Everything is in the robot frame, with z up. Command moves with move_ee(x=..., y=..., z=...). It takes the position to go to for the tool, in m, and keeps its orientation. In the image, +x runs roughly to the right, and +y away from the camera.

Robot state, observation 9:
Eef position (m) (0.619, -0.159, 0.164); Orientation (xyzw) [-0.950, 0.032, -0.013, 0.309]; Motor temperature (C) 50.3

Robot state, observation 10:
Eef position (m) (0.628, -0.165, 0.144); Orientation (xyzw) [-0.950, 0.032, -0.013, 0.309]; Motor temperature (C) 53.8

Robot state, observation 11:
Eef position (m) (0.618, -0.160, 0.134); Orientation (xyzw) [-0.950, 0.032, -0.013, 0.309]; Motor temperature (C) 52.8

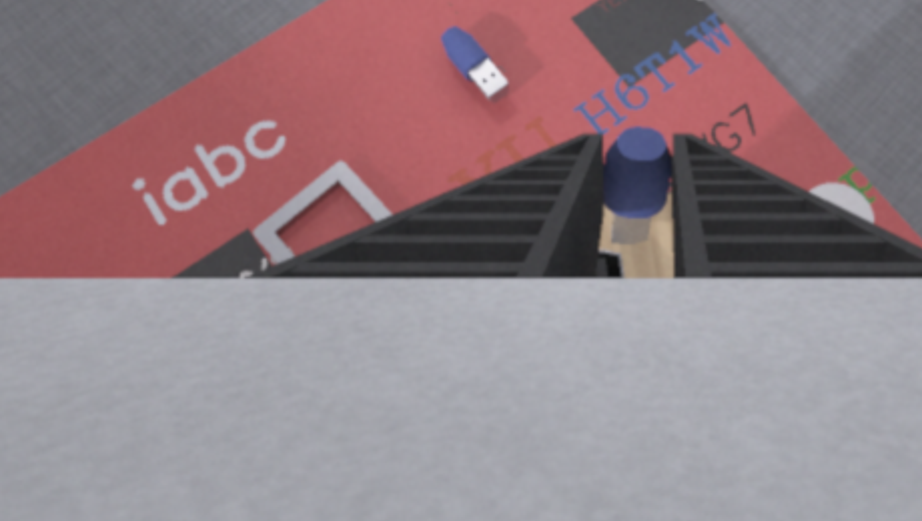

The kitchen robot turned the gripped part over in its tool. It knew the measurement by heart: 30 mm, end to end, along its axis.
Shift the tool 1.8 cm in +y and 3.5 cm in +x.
move_ee(x=0.653, y=-0.142, z=0.134)
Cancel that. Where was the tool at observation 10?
(0.628, -0.165, 0.144)
